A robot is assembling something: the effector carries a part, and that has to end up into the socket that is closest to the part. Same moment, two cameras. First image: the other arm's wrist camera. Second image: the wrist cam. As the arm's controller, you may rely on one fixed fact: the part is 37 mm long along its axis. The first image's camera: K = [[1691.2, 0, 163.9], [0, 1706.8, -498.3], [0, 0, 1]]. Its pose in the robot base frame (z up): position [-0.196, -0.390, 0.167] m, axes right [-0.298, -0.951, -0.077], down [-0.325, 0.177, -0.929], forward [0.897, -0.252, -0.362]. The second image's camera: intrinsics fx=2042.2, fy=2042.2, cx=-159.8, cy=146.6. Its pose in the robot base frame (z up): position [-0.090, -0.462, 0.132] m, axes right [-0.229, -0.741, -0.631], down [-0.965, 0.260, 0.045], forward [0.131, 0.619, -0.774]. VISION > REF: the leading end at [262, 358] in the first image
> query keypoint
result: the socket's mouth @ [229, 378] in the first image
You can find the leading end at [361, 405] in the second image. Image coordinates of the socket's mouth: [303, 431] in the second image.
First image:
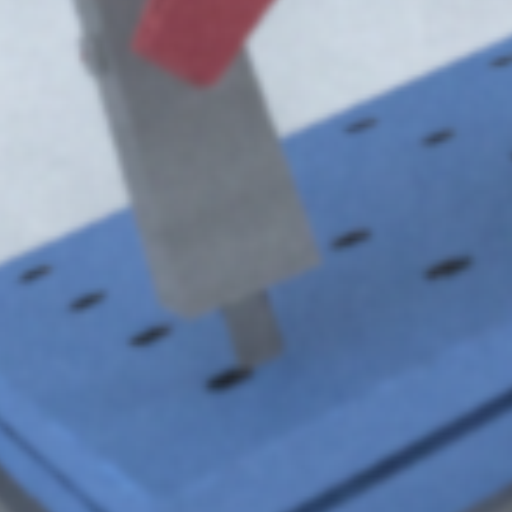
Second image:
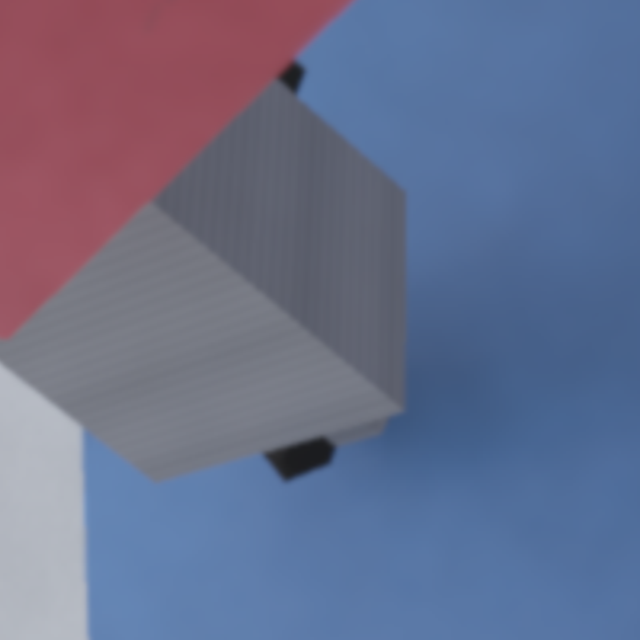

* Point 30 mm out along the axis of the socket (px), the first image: [118, 19]
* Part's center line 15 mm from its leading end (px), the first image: [204, 175]
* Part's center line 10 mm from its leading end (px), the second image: [221, 290]
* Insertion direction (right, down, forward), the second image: [0.72, 0.45, 0.52]
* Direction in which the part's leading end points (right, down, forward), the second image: [0.70, 0.53, 0.48]
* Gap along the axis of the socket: 0.3 mm
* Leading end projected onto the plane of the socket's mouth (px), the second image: [364, 407]
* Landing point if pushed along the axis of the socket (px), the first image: [263, 361]
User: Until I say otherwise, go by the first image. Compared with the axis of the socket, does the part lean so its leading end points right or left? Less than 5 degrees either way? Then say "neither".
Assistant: neither
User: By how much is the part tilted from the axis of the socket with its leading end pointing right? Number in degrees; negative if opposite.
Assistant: 0
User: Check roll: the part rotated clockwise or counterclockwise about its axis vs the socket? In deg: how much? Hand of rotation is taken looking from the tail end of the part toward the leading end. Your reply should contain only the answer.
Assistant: 5 degrees clockwise
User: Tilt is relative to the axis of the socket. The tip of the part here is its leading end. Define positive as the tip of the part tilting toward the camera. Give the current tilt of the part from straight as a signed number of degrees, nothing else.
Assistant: 5
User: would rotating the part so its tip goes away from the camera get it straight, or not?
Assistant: yes
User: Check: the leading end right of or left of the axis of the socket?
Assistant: Right
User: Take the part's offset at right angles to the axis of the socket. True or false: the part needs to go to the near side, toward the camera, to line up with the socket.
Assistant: True
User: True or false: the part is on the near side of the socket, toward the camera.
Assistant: False
